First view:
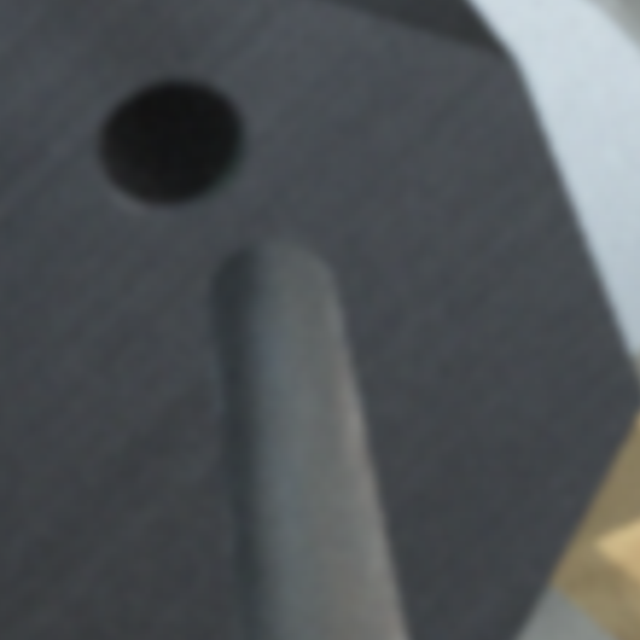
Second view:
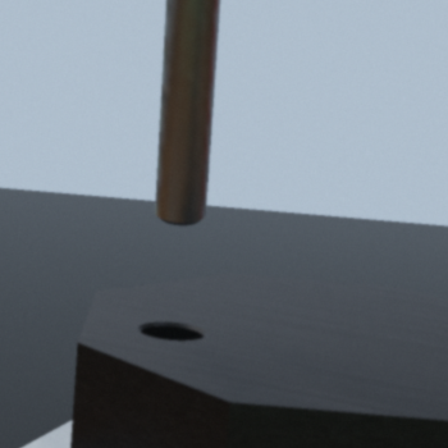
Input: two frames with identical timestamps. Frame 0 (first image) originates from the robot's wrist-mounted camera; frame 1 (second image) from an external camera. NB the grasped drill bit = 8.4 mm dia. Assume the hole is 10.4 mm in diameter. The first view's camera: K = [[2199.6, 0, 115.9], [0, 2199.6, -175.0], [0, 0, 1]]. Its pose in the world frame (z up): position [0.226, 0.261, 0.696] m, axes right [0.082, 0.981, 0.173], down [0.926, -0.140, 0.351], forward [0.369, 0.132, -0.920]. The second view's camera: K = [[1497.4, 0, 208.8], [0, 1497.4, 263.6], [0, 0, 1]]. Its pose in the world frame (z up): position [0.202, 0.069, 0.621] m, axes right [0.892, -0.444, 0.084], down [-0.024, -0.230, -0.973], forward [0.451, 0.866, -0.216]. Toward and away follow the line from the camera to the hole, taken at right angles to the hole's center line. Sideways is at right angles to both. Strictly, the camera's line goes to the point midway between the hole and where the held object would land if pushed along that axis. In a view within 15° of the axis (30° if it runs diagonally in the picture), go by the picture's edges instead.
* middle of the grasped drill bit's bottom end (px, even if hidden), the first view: [270, 292]
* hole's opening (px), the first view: [171, 148]
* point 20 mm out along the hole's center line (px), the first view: [231, 297]
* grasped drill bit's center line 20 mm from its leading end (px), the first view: [294, 458]
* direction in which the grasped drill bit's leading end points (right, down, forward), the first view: [0.00, -0.27, 0.96]
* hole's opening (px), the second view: [172, 331]
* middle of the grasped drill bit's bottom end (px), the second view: [180, 217]
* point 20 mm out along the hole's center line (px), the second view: [182, 212]
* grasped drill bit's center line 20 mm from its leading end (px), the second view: [187, 101]
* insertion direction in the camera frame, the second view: [-0.08, 0.97, 0.22]
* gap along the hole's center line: 18.4 mm
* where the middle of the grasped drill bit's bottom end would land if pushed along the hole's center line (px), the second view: [171, 326]
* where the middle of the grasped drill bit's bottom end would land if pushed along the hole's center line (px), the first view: [211, 156]

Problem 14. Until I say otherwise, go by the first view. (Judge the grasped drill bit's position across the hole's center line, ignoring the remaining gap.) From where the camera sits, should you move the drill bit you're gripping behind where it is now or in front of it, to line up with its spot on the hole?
In front

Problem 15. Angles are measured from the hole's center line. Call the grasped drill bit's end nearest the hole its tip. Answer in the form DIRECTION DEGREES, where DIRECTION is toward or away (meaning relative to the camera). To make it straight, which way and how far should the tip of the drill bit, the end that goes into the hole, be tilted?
toward 8

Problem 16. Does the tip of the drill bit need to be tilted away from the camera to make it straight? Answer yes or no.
no

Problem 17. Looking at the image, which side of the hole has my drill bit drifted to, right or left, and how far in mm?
Right, 2.5 mm
